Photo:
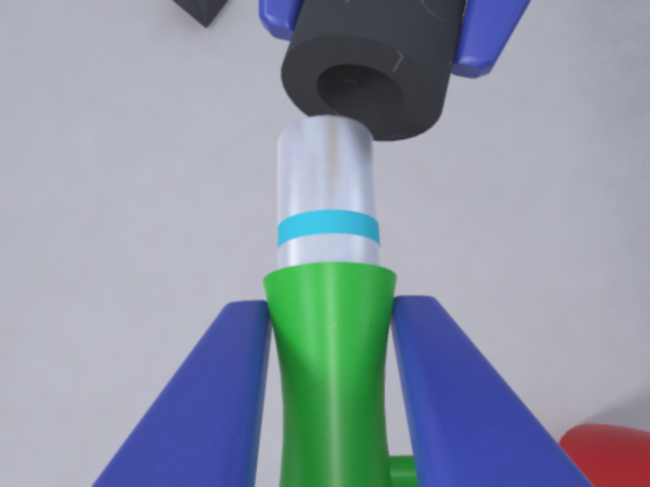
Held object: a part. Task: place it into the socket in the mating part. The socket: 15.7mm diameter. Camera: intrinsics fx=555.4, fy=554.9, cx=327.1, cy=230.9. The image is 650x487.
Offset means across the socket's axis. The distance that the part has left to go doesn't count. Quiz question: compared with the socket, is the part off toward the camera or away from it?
Toward it
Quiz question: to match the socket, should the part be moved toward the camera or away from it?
Away from it
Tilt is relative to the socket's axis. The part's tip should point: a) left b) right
b
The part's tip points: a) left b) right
a
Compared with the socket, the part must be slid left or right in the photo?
Right
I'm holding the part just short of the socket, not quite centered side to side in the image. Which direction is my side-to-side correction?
Rightward.
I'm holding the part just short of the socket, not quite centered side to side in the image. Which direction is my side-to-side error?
Leftward.
